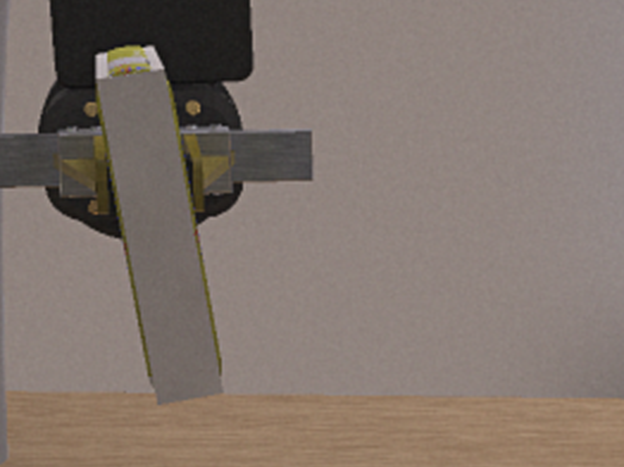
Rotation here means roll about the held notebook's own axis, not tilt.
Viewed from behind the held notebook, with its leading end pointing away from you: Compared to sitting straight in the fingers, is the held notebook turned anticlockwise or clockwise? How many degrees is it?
8 degrees clockwise

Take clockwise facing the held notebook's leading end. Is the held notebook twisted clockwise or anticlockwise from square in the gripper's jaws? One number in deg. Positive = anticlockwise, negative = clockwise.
+8

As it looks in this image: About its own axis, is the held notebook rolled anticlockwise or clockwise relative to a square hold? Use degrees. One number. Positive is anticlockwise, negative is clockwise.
+8

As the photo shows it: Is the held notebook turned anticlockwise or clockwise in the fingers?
anticlockwise
